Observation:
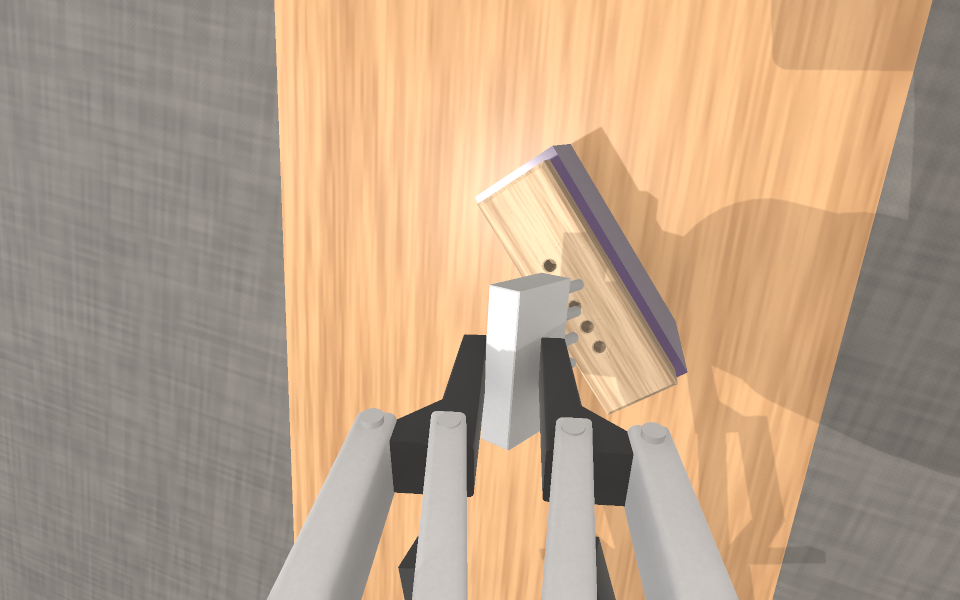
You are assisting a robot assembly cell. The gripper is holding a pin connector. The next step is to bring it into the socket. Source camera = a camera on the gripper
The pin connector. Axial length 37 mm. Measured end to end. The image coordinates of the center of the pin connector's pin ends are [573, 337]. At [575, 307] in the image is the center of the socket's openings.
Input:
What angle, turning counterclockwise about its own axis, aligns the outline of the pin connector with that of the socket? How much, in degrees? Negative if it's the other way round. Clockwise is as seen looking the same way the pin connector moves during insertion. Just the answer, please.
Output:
35
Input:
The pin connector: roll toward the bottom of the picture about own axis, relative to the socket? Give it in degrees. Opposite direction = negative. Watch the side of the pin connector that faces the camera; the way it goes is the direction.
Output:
35
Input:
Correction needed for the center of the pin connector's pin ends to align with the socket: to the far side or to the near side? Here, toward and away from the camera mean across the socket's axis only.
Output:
Near side
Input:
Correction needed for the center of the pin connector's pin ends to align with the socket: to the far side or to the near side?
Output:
Near side
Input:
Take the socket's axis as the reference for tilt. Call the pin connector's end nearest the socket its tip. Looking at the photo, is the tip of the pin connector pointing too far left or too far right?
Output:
It's pointing too far right.
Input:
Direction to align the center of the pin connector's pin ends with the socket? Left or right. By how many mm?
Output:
2 mm left
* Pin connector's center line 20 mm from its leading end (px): [536, 353]
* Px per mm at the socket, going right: 3.1
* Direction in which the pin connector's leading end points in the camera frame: [0.62, -0.16, 0.76]
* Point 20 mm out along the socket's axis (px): [568, 325]
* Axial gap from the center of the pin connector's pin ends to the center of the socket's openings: 22 mm
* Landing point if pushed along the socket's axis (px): [580, 315]
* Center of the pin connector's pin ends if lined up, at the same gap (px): [568, 327]
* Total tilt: 24°
